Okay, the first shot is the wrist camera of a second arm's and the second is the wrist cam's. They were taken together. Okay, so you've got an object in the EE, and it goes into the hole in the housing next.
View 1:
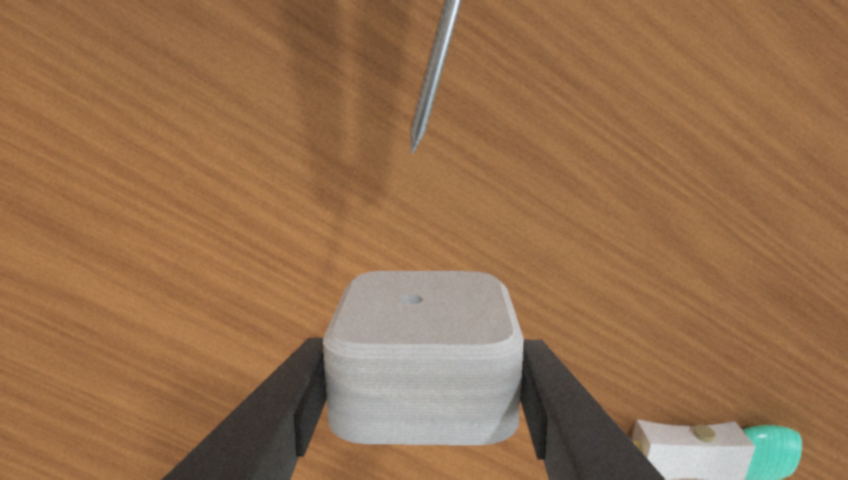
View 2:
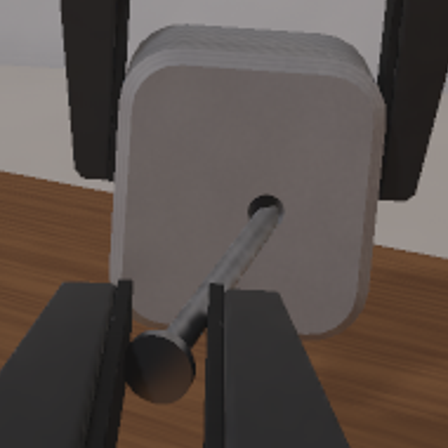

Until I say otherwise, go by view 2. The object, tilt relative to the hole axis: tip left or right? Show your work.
Tip at (275, 207)
30 mm back along its center line: (186, 329)
If it were straight, that would be at (290, 336)
The difference has a component of 103.1 px left
At about 12.79 px/mm, that's 103.1 / 12.79 = 8.1 mm
Its tail end leans asin(8.1 / 30) = 16° that way, so its tip points right
=> Right
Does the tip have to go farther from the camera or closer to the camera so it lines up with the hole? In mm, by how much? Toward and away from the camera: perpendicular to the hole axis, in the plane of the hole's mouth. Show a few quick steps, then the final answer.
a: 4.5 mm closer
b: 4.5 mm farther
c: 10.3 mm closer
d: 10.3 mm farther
View 2: tip at (275, 207), hole at (266, 212)
View 1: tip at (411, 153), hole at (410, 299)
Let g be the gap along the axis, d the offset away from view 2's camera, and s the offset to the right in view 2
s ≈ 1.0 mm
In view 2 it looks -0.4 mm out along the axis: 0.33 g + 0.94 d - 0.01 s = -0.4
In view 1 it looks 22.0 mm out along the axis: 0.92 g + 0.38 d - 0.05 s = 22.0
Solving: g = 28.2 mm, d = -10.3 mm
=> d
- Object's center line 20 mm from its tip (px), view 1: (448, 16)
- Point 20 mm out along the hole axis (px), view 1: (409, 192)
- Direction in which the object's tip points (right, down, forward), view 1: [-0.27, 0.92, 0.27]
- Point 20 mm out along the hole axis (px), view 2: (272, 274)
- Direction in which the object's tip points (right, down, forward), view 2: [0.30, -0.20, 0.93]
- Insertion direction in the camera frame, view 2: [0.03, -0.21, 0.98]
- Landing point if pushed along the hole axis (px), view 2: (265, 131)
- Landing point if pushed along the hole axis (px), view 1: (413, 323)
